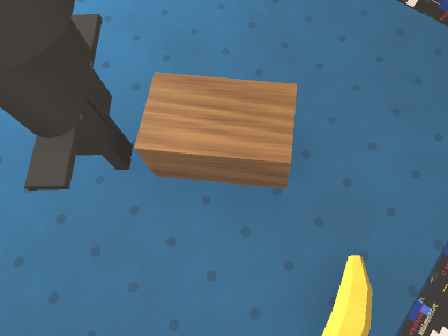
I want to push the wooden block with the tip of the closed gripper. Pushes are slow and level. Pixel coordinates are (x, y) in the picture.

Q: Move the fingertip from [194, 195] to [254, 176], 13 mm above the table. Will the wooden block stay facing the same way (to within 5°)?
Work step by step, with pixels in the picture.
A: In the picture, it goes mostly right.
The center of mass is at [222, 132]. Projected to the push's height, it's at [224, 140].
The push's line passes below the center of mass.
Pushing right, below the center of mass, turns it counterclockwise.
Answer: No.
